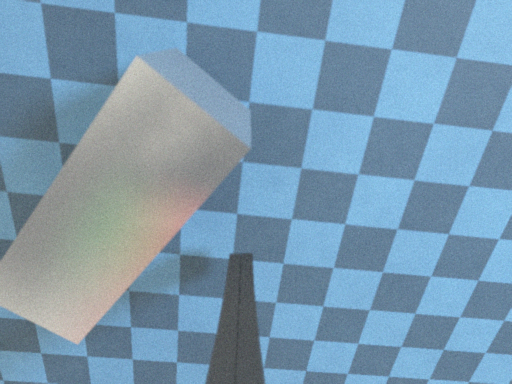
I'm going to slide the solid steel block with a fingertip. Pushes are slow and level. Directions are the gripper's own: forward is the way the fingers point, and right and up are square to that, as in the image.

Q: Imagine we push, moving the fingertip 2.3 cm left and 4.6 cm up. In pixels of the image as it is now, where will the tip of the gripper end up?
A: (157, 134)

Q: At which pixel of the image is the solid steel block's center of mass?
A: (127, 193)

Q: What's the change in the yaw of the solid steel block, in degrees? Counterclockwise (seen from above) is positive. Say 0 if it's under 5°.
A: 33
